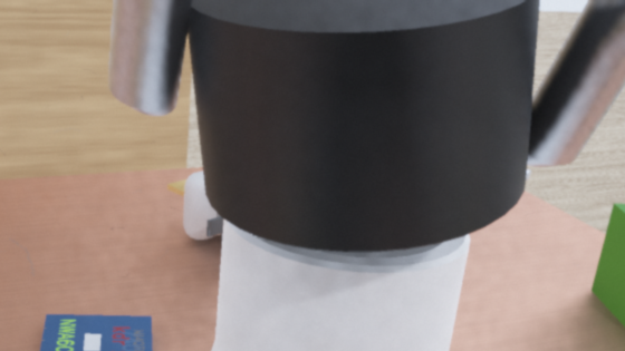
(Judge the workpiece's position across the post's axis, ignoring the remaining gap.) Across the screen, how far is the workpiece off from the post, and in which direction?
1.2 mm to the right

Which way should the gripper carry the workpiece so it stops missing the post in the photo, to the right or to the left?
It should carry it to the left.

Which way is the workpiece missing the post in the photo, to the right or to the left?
It's missing it to the right.

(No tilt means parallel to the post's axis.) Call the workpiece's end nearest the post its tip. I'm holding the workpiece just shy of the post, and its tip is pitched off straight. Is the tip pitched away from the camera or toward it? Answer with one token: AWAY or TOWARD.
AWAY

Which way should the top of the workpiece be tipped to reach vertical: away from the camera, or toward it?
away

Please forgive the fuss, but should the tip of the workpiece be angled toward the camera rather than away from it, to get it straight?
Yes

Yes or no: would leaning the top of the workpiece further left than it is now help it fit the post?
no

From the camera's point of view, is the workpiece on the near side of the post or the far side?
The near side.
